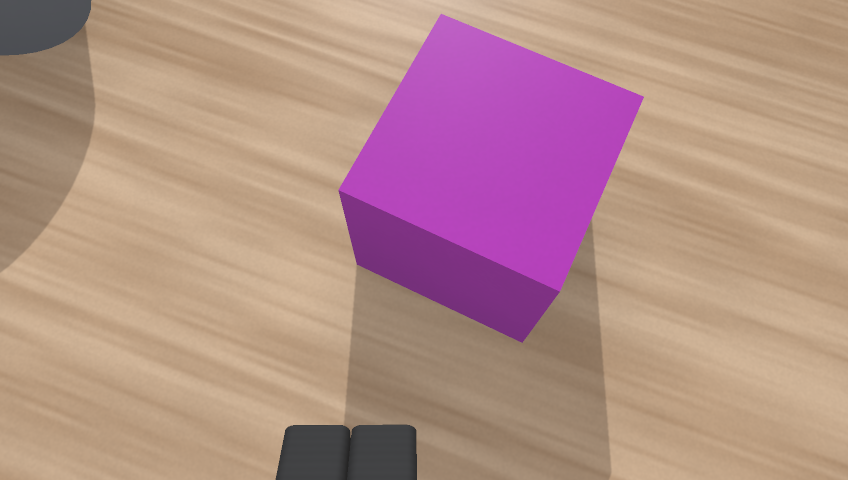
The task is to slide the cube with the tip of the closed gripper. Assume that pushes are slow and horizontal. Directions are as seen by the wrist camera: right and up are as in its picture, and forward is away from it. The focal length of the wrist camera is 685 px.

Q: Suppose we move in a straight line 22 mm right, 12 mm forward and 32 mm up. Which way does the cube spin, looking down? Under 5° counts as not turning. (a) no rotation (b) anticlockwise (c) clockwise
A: b
